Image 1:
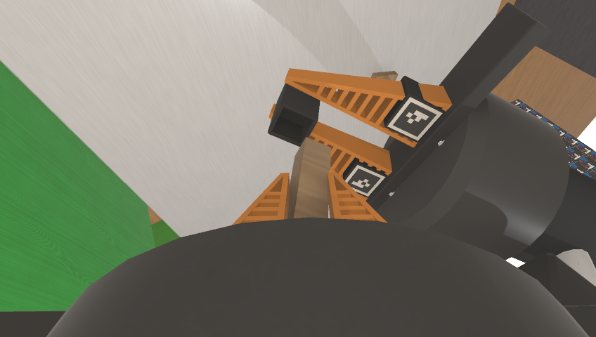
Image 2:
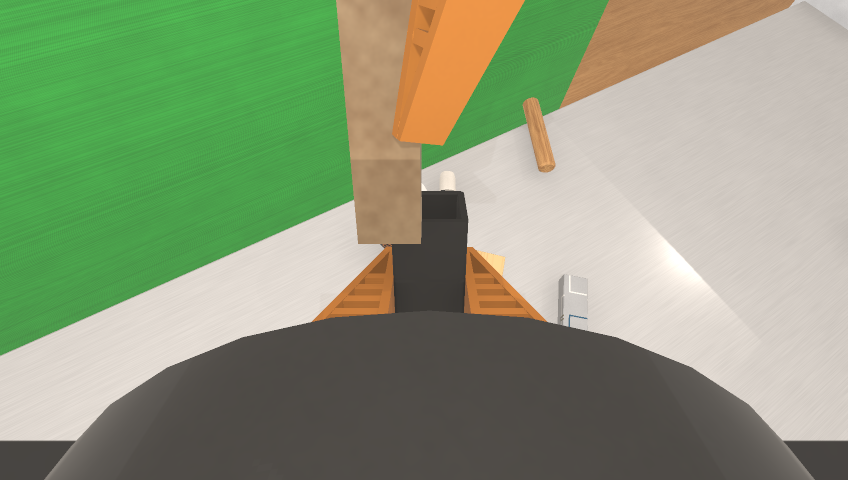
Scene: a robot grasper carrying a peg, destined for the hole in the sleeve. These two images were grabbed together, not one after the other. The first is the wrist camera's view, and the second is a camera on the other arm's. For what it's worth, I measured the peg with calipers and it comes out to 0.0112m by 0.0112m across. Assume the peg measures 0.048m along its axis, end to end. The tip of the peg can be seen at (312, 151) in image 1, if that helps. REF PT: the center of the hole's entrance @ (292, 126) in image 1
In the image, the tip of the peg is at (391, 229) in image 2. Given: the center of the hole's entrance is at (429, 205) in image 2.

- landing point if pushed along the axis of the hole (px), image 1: (312, 150)
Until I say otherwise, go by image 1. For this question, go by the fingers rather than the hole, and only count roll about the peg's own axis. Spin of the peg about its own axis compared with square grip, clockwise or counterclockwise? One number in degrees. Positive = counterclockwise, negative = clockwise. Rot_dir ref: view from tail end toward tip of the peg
-26
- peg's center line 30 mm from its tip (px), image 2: (383, 58)
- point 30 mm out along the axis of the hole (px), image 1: (281, 179)
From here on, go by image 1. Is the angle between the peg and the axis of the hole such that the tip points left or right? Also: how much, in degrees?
0°
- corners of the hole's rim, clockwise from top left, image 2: (401, 193), (457, 193), (460, 218), (398, 218)
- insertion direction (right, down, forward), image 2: [0.00, 0.87, 0.49]
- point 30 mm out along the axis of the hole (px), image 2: (429, 53)
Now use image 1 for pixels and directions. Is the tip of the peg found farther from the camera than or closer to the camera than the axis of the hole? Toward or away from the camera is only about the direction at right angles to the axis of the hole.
farther
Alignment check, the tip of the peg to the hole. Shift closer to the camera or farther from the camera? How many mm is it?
closer, 10 mm
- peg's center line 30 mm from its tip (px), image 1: (306, 206)
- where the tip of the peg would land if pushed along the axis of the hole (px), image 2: (391, 232)
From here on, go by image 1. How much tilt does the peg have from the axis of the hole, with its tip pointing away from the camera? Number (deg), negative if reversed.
0
